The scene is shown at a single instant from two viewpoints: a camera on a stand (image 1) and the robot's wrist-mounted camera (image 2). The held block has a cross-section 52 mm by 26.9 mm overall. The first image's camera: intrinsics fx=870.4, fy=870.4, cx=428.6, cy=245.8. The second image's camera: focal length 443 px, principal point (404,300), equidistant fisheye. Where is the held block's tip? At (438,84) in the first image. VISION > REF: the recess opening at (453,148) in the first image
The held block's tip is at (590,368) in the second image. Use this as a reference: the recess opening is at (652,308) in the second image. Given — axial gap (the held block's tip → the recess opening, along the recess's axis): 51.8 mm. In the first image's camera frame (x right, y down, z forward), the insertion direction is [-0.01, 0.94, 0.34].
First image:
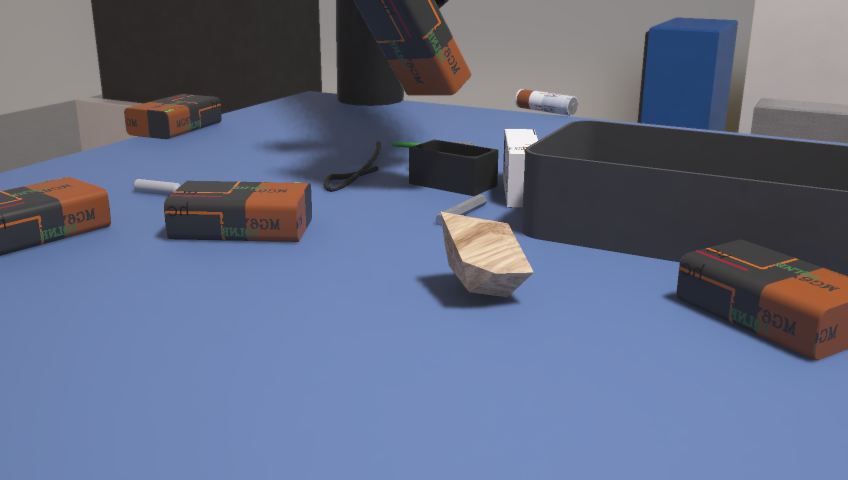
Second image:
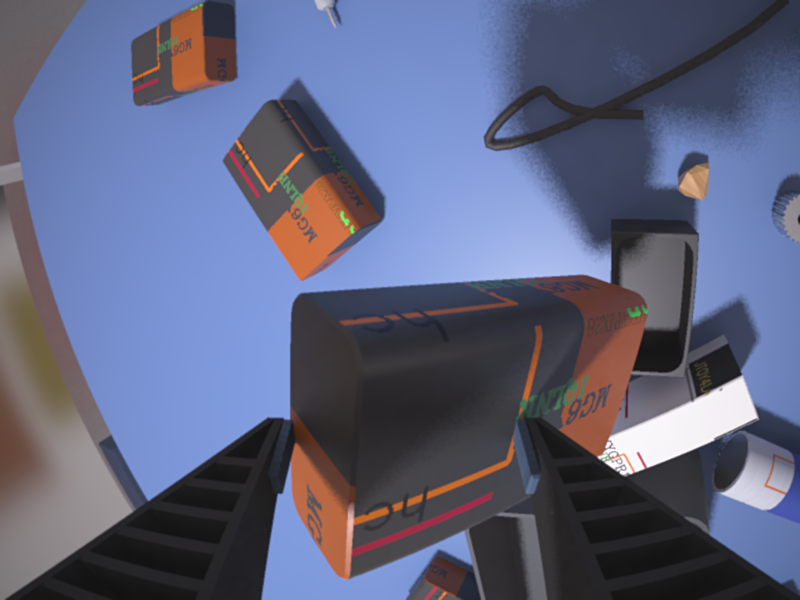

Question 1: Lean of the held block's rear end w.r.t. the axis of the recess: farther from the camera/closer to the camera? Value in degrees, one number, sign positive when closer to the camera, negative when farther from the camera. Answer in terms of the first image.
+19

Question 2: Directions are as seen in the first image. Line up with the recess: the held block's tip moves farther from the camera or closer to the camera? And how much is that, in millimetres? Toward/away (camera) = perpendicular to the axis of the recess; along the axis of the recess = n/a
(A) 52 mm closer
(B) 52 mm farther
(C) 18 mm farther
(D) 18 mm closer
C

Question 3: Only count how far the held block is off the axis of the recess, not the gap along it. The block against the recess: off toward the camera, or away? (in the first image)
toward the camera

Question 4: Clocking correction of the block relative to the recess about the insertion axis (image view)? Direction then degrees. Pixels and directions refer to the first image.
CCW 9 deg

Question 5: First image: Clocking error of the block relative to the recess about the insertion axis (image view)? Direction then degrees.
CW 9 deg
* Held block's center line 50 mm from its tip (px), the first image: (407,26)
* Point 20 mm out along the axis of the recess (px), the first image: (454,122)
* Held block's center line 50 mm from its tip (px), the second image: (463,410)
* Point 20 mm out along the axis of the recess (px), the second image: (655,328)
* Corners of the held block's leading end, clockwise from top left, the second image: (574,272), (650,299), (599,460), (538,422)
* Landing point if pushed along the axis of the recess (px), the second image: (598,306)
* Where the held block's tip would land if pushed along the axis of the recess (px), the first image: (437,153)

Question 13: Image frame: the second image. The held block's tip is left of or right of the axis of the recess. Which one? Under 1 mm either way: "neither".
Left
